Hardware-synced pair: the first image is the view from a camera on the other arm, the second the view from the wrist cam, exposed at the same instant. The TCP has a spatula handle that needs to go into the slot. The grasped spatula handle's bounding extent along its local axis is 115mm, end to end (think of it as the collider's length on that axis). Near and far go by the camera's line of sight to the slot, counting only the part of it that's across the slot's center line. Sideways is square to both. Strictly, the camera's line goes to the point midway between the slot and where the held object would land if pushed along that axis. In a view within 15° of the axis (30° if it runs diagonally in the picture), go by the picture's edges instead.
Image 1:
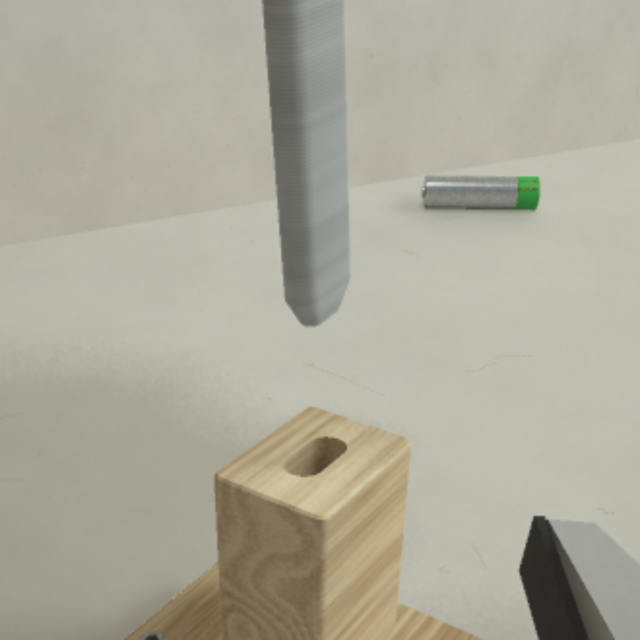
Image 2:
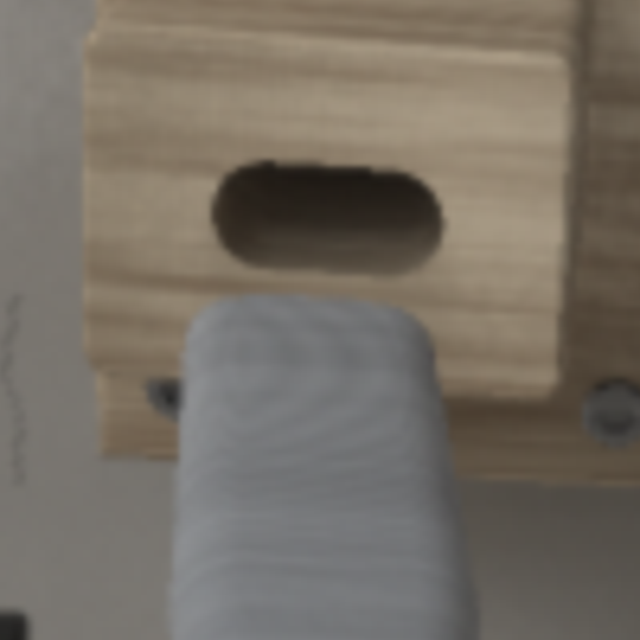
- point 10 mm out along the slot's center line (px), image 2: (307, 271)
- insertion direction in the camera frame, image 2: [-0.09, -0.36, 0.93]
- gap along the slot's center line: 22.6 mm
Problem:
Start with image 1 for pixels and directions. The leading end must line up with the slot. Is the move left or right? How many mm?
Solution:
0.1 mm left
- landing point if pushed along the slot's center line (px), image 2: (355, 202)
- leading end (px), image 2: (308, 326)
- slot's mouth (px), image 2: (328, 219)
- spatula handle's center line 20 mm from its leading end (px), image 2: (317, 467)
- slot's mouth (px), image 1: (315, 456)
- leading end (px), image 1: (319, 315)
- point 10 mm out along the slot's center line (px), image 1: (317, 395)
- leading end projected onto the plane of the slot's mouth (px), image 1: (316, 462)
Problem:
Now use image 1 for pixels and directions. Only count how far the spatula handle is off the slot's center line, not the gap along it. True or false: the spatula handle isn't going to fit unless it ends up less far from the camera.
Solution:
False
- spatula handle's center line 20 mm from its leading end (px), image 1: (312, 162)
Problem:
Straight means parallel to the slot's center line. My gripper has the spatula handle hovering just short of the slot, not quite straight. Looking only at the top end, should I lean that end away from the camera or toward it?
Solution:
Away from the camera.
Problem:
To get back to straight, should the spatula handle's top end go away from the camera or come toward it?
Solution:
Away
